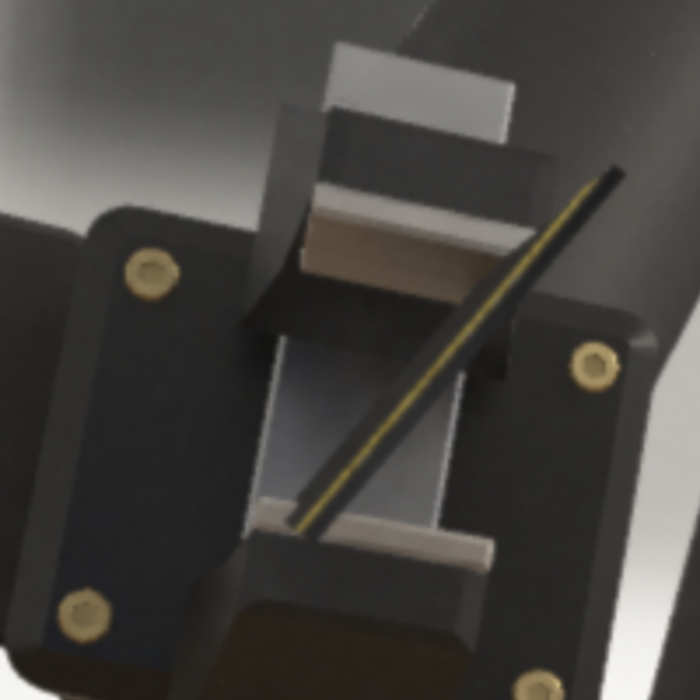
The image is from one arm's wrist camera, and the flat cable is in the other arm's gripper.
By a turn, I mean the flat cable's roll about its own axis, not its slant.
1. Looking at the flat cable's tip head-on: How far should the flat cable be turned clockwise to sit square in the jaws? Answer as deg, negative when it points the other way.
-29

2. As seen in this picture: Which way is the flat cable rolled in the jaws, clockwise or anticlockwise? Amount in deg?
clockwise, 29 degrees

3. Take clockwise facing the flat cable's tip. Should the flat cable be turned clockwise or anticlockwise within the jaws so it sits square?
anticlockwise
